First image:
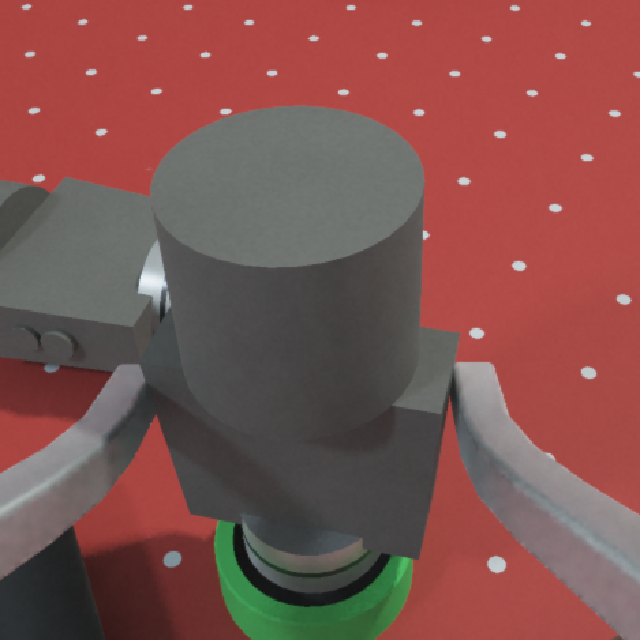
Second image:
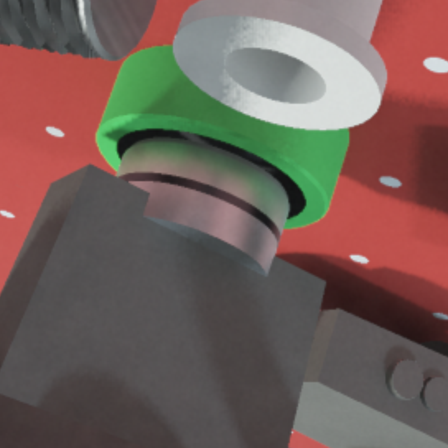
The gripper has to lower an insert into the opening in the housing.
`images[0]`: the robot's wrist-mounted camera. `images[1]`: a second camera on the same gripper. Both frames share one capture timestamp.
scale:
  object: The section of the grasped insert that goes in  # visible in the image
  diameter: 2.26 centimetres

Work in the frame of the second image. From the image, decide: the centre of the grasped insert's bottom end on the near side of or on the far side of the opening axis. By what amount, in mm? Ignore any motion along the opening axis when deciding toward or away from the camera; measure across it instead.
0.0 mm

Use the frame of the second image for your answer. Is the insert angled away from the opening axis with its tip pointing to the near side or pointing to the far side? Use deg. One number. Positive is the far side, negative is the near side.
0

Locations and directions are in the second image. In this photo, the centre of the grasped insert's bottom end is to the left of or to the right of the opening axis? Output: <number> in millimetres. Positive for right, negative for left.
-0.3
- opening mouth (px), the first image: [314, 531]
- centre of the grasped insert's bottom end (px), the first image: [315, 531]
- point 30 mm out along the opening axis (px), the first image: [304, 406]
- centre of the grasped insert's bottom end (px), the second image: [207, 178]
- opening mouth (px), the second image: [210, 177]
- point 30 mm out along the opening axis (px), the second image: [136, 393]
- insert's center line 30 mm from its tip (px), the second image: [134, 394]
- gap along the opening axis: 0.2 mm
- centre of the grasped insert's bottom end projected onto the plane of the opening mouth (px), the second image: [208, 176]
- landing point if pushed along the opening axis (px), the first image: [316, 531]
